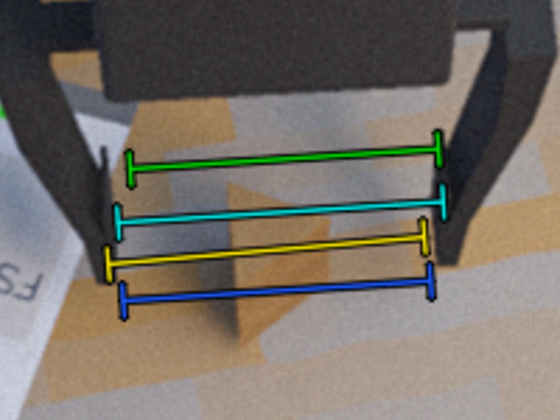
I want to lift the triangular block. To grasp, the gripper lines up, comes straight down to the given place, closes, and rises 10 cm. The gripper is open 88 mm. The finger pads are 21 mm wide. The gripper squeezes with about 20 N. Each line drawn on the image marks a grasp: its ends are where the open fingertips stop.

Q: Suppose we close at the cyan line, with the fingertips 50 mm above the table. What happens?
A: The fingers miss it, and close on air.
